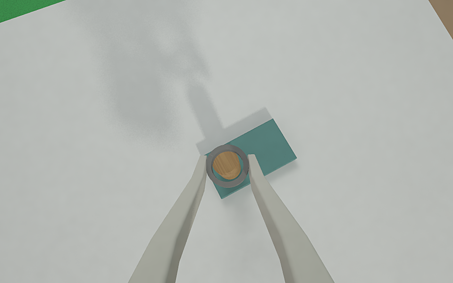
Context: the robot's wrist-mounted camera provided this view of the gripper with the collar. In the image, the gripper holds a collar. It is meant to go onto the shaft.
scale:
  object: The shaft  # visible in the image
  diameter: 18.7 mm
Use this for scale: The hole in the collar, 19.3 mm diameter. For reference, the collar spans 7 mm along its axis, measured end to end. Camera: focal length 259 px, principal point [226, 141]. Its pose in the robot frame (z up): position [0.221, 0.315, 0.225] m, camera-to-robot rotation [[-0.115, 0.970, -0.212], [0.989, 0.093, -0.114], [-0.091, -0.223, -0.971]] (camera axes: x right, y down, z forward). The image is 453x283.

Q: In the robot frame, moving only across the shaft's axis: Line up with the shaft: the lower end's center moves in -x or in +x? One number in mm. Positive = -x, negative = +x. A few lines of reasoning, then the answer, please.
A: Move right ≈ -3.5 mm, along [-0.12, 0.99, 0.00]
Move down in the image ≈ -6.1 mm, along [0.99, 0.12, 0.00]
x: -3.5 × -0.12 + -6.1 × 0.99 = -5.6 mm
Answer: 5.6
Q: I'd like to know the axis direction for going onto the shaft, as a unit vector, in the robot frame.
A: [0.00, 0.00, -1.00]
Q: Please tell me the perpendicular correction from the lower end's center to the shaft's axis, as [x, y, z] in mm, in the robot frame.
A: [-5.6, -4.2, 0.0]
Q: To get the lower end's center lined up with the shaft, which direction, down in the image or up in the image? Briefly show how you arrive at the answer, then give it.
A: Lower end at [228, 166], shaft at [225, 161]
Gap along the axis ≈ 17.8 mm
Pushed straight on, it lands at [230, 170]
Its miss has a component of 8.8 px down in the image
Scale that way ≈ 1.45 px/mm
Offset = 8.8 / 1.45 = 6.1 mm
Answer: up
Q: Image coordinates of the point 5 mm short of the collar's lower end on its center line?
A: [227, 165]
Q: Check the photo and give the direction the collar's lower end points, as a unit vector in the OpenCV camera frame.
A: [0.09, 0.22, 0.97]
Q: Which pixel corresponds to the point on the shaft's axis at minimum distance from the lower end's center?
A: [222, 157]
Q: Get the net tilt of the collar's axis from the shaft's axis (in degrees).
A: 0°
